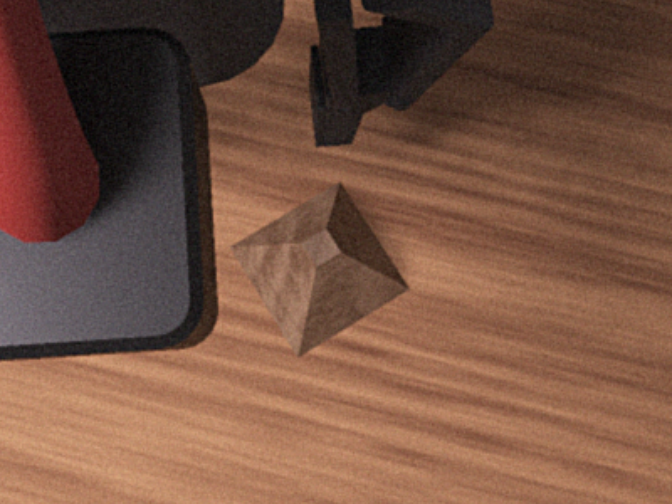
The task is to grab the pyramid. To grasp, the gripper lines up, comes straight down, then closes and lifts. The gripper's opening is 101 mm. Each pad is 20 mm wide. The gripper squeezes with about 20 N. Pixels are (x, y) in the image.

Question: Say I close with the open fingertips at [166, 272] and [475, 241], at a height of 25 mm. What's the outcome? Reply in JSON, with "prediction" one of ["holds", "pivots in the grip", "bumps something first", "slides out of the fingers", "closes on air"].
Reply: {"prediction": "slides out of the fingers"}
